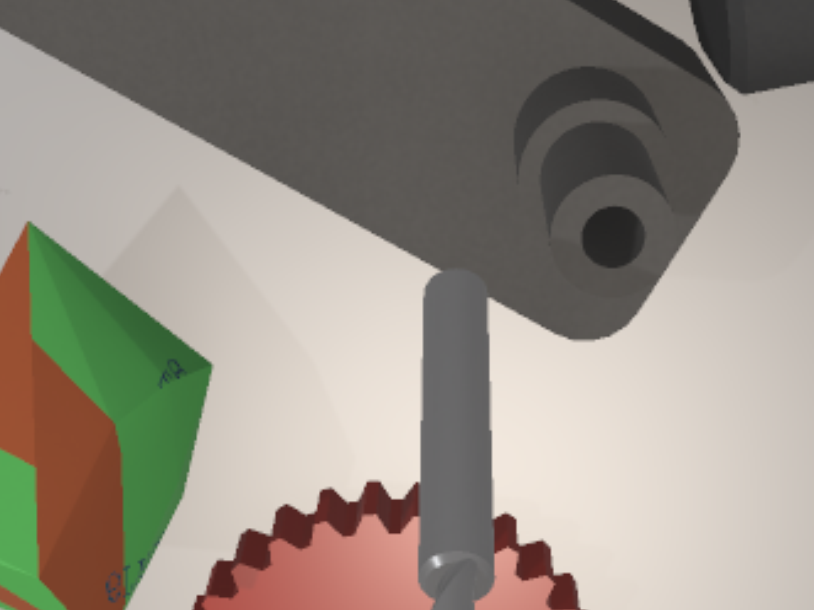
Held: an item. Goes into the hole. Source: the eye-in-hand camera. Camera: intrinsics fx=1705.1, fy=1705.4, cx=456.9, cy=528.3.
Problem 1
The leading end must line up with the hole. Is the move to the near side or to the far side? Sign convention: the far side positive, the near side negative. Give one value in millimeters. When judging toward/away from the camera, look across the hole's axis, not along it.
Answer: 0.0
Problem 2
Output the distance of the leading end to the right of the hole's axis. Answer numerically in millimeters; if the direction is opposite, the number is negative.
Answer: -13.2
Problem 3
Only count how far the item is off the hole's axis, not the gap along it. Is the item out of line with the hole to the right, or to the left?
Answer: left
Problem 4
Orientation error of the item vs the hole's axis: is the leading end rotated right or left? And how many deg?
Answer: 3° right
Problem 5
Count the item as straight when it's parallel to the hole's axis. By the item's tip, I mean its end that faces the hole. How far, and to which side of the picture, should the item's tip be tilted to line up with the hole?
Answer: 3° to the left
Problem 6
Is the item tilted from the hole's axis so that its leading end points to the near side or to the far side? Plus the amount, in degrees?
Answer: 18° to the near side
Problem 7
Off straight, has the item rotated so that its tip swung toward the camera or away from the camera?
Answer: Toward the camera
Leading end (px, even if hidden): (455, 291)
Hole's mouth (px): (613, 237)
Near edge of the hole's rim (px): (609, 206)
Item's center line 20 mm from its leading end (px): (456, 460)
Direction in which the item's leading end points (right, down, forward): [0.00, -0.70, 0.72]
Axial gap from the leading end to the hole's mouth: 7.9 mm
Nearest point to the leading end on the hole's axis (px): (621, 266)
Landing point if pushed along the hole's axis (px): (455, 261)
